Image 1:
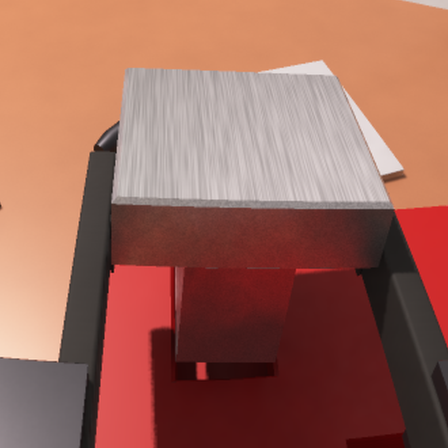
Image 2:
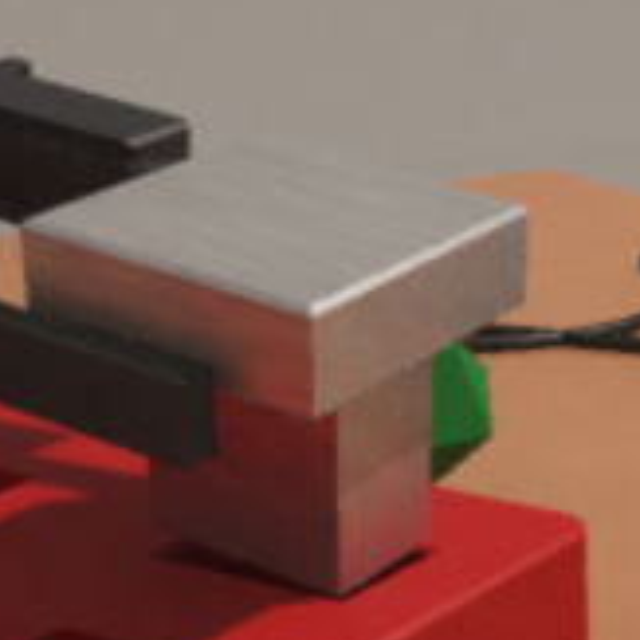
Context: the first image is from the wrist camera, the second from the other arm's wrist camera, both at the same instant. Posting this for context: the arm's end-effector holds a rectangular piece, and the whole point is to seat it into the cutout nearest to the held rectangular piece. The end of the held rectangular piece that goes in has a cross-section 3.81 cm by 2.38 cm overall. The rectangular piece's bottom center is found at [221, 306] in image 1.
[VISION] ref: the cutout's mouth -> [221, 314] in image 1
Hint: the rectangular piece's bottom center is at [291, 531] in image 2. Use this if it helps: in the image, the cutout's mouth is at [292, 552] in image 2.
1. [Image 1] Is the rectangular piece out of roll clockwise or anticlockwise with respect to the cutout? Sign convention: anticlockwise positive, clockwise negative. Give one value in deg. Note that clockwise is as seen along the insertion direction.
0
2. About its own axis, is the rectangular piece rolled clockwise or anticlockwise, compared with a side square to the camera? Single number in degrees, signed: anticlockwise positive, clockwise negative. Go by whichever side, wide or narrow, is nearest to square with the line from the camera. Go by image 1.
9
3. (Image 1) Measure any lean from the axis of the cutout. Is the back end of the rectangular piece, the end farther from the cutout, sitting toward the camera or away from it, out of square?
Away from it
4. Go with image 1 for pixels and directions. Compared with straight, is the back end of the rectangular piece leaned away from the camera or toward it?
Away from the camera
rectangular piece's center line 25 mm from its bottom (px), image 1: [231, 233]
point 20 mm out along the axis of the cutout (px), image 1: [222, 265]
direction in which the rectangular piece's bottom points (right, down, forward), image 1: [-0.03, 0.88, 0.47]
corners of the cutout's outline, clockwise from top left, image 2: [150, 553], [249, 509], [433, 550], [340, 599]
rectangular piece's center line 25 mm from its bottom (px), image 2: [287, 391]
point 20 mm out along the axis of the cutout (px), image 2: [284, 435]
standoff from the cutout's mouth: 4 mm
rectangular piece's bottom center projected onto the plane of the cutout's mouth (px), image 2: [292, 552]
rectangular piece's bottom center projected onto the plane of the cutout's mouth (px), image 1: [221, 314]
